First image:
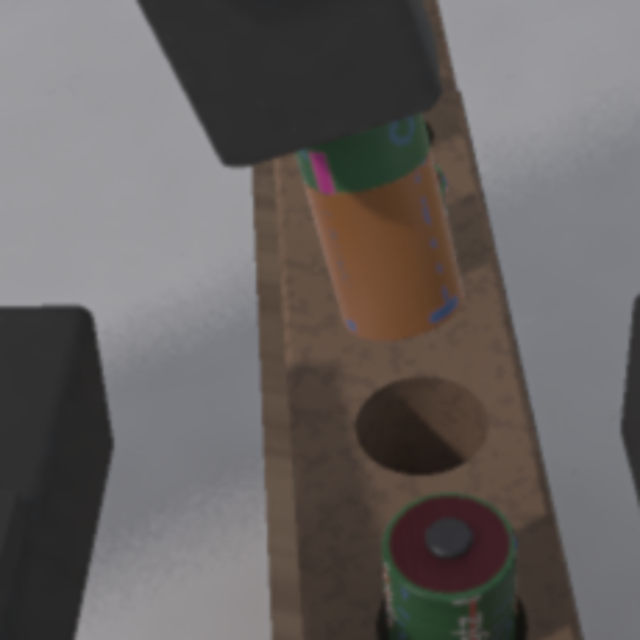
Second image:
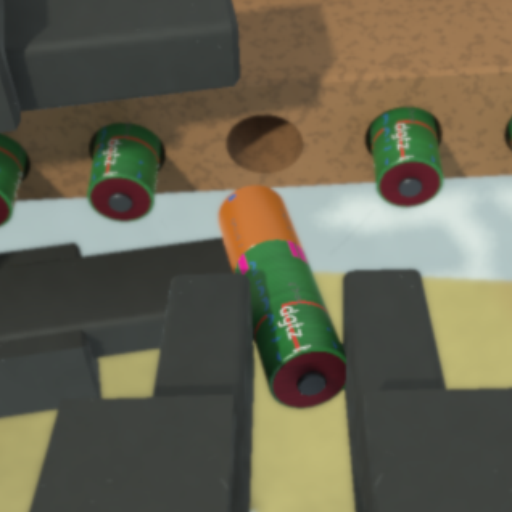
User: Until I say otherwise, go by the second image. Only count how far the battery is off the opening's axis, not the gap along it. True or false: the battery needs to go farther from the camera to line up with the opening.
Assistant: True
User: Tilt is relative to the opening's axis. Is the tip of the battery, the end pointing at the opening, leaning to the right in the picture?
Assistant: No
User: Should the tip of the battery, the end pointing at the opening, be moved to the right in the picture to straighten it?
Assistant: Yes
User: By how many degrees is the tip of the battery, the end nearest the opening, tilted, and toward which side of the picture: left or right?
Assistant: 12° to the left
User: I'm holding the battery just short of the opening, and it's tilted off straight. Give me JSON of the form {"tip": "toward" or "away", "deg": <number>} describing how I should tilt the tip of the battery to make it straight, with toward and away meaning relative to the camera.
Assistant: {"tip": "toward", "deg": 10}
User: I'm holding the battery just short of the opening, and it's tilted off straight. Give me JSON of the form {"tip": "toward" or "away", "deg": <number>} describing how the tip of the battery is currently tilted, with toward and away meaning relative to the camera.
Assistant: {"tip": "away", "deg": 10}
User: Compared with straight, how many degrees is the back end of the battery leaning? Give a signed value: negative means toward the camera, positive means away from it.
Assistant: -10°
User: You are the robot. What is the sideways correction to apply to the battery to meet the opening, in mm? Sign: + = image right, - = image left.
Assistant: +2.6 mm
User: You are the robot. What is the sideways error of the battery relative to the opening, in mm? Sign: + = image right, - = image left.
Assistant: -2.6 mm
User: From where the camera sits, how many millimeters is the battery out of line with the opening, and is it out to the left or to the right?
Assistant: 2.6 mm, to the left
